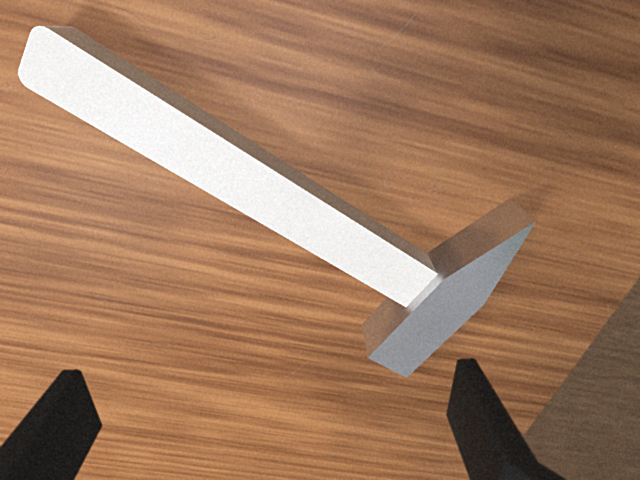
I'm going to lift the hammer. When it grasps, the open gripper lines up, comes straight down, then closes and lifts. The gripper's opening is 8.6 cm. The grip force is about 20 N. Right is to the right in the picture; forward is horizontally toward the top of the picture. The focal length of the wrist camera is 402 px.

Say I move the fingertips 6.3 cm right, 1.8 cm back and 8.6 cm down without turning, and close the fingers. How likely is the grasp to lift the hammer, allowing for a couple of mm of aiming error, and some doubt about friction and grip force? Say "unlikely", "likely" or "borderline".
unlikely
